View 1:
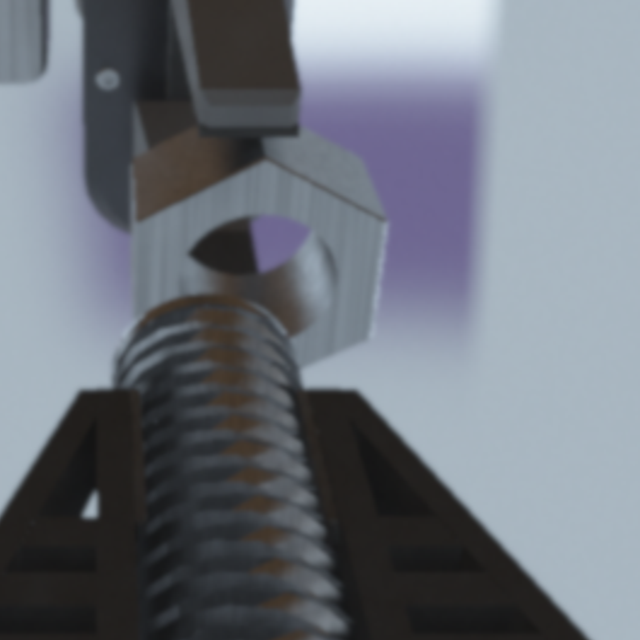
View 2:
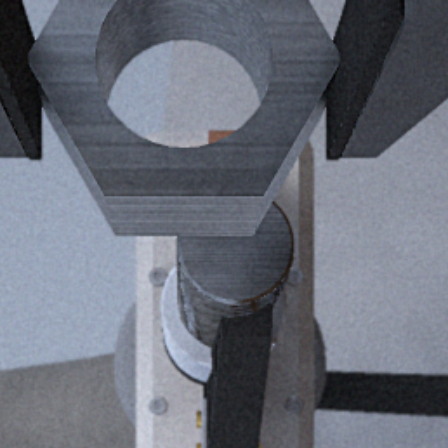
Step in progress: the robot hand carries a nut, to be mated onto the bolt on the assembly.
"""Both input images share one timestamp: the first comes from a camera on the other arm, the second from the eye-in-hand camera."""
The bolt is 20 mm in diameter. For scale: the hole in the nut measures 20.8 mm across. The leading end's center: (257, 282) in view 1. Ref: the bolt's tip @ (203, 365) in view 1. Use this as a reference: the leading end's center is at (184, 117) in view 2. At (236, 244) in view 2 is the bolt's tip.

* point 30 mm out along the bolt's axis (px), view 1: (184, 218)
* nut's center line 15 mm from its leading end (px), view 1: (244, 222)
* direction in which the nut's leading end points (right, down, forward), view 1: [0.00, 0.46, -0.89]
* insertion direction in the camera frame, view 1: [0.00, 0.46, -0.89]
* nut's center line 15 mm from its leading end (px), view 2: (184, 66)
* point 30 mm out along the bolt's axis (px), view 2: (248, 184)
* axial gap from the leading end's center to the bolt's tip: 28 mm
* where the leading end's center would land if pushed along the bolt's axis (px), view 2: (184, 185)
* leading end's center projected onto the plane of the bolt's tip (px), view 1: (288, 427)
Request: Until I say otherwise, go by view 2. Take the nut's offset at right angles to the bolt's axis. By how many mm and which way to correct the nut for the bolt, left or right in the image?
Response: 9 mm right
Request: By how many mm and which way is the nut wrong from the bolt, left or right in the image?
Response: 9 mm left
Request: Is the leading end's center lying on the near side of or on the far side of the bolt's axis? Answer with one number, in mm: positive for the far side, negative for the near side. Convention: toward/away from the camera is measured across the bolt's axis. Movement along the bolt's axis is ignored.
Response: 9
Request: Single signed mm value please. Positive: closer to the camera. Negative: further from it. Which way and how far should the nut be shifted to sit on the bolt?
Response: 9
